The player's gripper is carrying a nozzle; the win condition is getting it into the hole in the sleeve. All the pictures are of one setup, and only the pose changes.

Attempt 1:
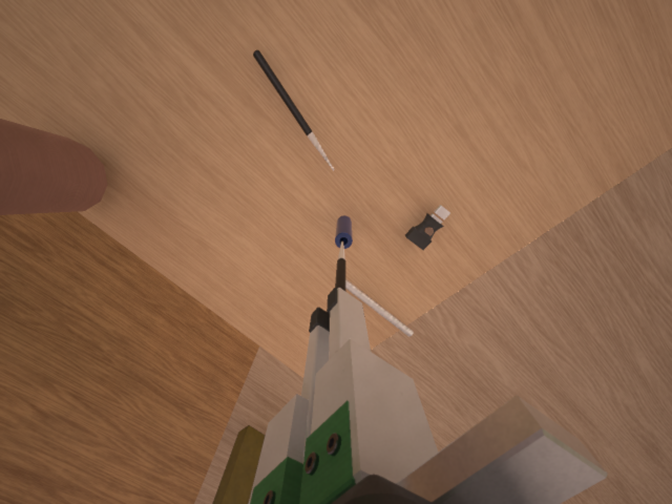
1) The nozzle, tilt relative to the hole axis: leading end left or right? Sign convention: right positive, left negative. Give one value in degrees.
0.0
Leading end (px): [342, 242]
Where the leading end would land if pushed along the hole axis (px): [342, 241]

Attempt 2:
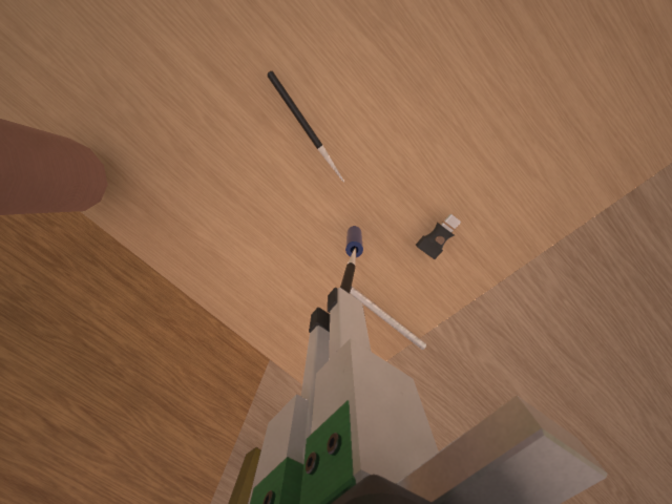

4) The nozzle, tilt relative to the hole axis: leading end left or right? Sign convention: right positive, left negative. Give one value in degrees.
5.1
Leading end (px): [355, 248]
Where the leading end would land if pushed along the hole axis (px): [355, 248]
